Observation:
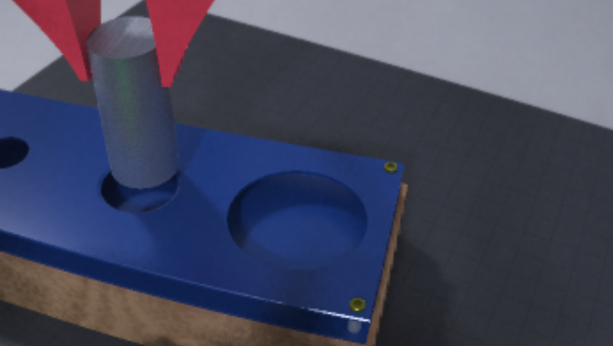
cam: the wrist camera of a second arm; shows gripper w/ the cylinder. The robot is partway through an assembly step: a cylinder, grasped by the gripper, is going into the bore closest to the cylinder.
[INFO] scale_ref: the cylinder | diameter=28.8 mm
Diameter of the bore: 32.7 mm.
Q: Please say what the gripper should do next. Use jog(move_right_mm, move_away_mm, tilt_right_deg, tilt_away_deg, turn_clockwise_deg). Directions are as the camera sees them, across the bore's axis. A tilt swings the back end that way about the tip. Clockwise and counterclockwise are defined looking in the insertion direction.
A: jog(-3.7, -2.7, 1, 1, 0)
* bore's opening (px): (138, 183)
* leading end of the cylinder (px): (144, 164)
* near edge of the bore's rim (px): (142, 210)
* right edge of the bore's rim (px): (177, 178)
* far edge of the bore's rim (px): (135, 159)
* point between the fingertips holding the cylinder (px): (130, 75)
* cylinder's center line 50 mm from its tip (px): (129, 64)
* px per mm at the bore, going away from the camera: 1.6
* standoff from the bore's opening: 7.8 mm
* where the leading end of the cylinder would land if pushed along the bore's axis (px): (146, 178)
